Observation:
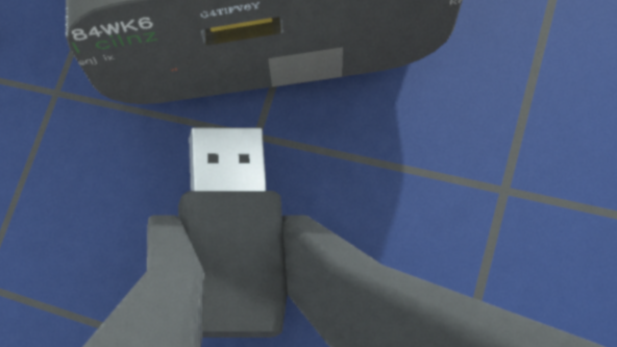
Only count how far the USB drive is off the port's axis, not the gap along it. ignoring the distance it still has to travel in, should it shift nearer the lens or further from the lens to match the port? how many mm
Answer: nearer the lens, 14.7 mm
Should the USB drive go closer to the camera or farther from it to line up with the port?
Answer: Closer
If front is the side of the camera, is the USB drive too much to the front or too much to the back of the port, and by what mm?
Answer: Too much to the back, 14.7 mm.
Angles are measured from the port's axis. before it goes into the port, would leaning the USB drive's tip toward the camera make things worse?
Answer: yes
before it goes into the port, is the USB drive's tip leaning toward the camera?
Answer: yes
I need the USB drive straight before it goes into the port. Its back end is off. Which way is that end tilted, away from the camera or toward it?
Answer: Away from the camera.
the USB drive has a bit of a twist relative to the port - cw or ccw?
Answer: cw
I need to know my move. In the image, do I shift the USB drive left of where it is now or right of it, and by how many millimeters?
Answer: Right of it, 4.1 mm
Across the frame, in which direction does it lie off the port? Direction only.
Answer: left
